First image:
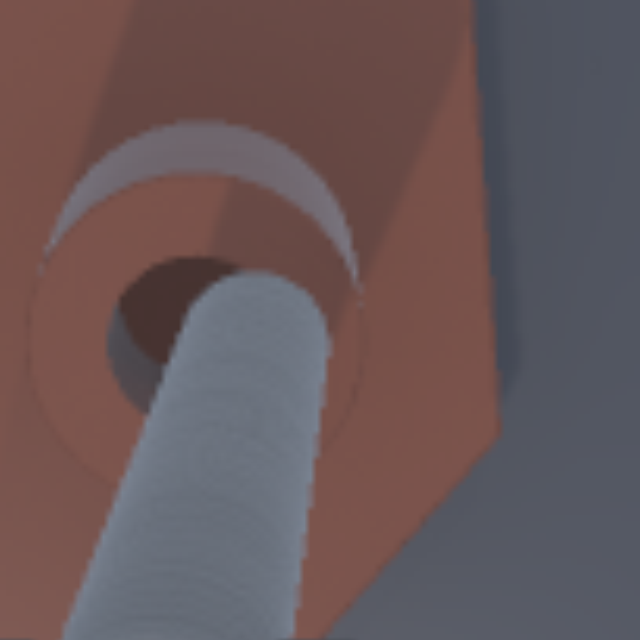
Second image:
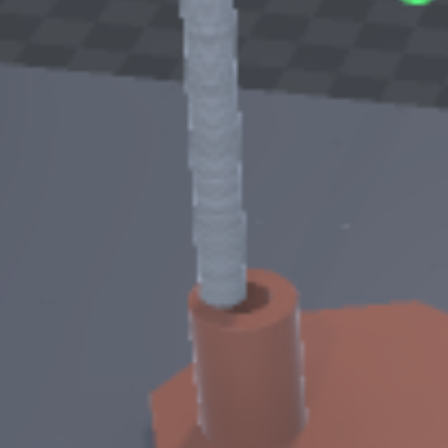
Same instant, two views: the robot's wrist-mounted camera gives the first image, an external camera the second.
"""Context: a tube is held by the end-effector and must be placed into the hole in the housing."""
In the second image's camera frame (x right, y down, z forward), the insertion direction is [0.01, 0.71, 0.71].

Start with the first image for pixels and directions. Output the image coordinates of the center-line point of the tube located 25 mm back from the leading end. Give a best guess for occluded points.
(242, 395)
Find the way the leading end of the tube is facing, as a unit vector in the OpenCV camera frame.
[0.06, -0.22, 0.97]
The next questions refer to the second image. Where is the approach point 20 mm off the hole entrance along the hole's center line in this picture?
(236, 229)
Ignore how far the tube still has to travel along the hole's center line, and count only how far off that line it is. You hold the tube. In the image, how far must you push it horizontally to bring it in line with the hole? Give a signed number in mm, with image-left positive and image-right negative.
-4.9 mm
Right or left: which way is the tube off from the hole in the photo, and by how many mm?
Left, 4.9 mm
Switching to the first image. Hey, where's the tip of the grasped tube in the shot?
(254, 345)
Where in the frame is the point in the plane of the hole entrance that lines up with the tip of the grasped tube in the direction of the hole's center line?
(254, 342)
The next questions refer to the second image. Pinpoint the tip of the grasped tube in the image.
(222, 293)
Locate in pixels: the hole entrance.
(242, 297)
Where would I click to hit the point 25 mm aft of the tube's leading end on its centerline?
(218, 207)
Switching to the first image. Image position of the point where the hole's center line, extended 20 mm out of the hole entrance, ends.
(190, 386)
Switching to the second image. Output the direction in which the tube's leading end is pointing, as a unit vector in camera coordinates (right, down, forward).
[-0.03, 0.70, 0.72]
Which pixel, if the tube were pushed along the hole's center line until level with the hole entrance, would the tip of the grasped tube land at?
(223, 298)
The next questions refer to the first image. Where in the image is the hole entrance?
(195, 343)
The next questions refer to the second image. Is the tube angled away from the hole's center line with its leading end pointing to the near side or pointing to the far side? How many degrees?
1 deg to the far side
